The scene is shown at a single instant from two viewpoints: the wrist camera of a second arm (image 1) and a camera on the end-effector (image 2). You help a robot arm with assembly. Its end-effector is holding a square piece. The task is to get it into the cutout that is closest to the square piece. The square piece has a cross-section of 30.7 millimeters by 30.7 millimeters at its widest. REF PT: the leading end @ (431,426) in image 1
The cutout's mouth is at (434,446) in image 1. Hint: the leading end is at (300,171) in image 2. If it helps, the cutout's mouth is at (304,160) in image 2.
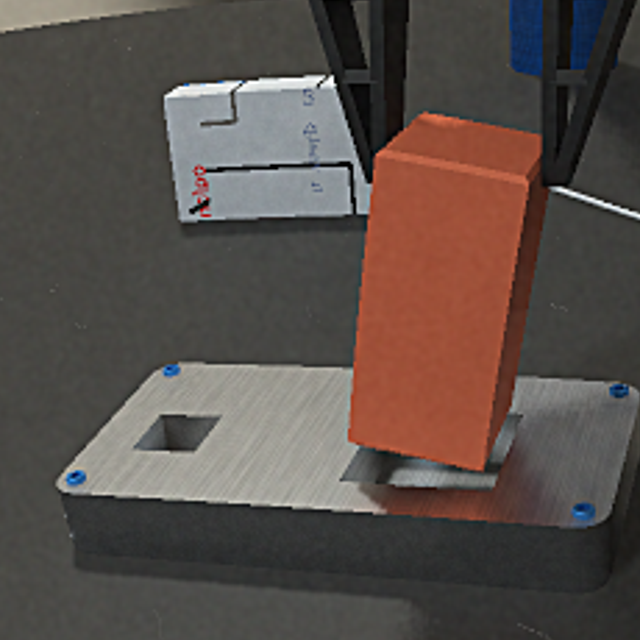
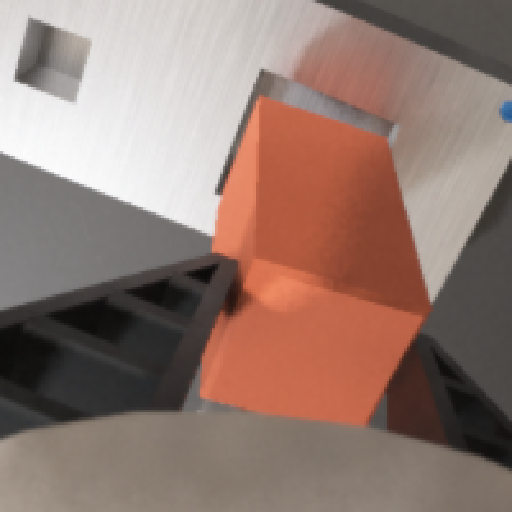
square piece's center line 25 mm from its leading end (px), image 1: (444,329)
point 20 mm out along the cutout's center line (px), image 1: (427,368)
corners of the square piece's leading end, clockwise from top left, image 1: (390,385), (504,410), (477,471), (353,443)
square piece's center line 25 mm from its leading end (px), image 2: (303,226)
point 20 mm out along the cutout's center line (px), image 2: (291,196)
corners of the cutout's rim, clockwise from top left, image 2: (260,67), (401,125), (344,246), (213,193)
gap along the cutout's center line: 5 mm
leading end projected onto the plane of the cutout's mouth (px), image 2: (303,161)
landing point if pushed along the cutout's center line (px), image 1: (433,447)
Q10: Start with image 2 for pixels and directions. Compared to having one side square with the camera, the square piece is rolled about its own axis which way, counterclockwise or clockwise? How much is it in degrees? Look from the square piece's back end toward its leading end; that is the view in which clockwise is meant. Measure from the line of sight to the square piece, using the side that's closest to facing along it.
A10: clockwise, 24°
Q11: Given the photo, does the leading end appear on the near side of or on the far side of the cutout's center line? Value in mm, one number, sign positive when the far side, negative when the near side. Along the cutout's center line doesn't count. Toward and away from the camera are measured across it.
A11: 1
